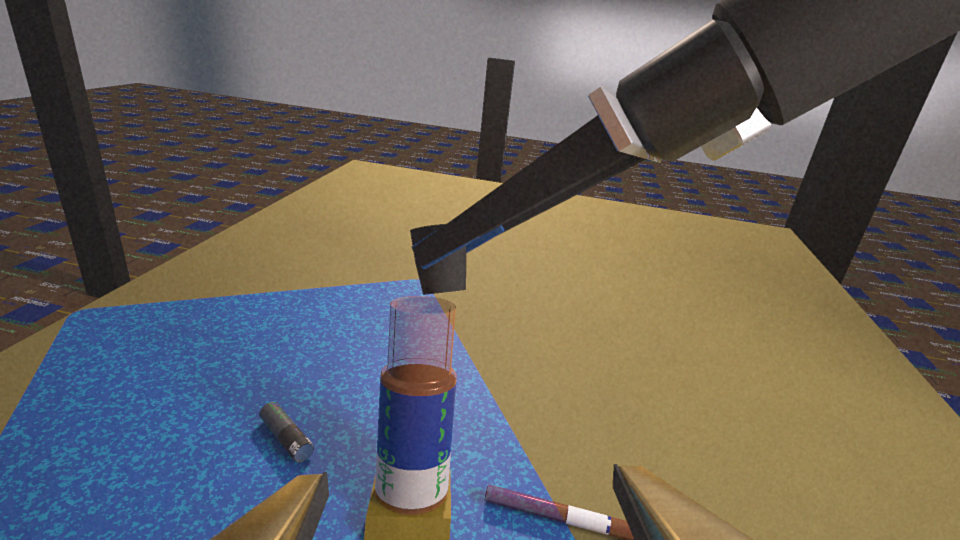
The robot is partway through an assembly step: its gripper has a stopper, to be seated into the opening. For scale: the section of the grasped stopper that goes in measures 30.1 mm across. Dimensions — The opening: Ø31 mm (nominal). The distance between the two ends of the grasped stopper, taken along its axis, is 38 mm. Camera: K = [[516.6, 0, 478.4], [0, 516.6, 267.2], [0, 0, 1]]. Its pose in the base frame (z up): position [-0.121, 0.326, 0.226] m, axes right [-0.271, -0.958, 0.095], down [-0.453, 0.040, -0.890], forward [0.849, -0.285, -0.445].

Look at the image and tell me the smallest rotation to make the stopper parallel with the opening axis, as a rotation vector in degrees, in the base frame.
[6, -17, -3]
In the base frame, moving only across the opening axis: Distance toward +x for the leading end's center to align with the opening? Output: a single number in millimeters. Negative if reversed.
-6
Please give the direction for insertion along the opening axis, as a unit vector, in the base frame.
[-0.24, 0.06, -0.97]
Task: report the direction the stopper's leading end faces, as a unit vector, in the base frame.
[-0.51, -0.06, -0.86]
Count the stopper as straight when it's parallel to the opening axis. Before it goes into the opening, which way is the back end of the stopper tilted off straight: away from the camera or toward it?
The back end is tilted 15° away from the camera.
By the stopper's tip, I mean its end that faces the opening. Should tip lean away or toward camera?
away
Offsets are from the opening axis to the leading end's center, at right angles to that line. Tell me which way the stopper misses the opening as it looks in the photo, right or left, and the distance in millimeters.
Right, 12 millimeters
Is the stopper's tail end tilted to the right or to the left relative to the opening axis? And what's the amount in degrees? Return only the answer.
Left, 10 degrees
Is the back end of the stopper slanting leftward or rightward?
It slants leftward.
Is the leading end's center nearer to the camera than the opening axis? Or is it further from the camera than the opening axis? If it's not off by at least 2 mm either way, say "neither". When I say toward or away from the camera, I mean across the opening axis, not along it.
Further
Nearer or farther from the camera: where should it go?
nearer
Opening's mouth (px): (423, 304)
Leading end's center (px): (444, 292)
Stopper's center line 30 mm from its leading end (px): (438, 241)
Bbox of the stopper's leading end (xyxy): [423, 290, 465, 294]
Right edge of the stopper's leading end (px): (465, 289)
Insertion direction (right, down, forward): [-0.08, 0.97, 0.21]
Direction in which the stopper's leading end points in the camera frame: [0.11, 0.99, -0.03]
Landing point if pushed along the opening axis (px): (443, 301)
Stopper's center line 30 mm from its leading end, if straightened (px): (448, 241)
